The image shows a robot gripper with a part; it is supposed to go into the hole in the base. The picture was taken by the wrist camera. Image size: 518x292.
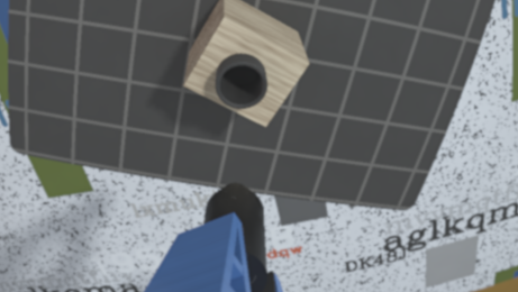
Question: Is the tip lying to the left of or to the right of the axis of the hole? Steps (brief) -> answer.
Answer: Tip at (235, 194), hole at (241, 86)
Gap along the axis ≈ 86.2 mm
Pushed straight in, it lands at (232, 89)
Its miss has a component of 9.1 px to the left
Scale that way ≈ 1.97 px/mm
Offset = 9.1 / 1.97 = 4.6 mm
So: left
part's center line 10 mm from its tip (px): (234, 208)
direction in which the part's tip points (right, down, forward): [0.04, -0.30, 0.95]
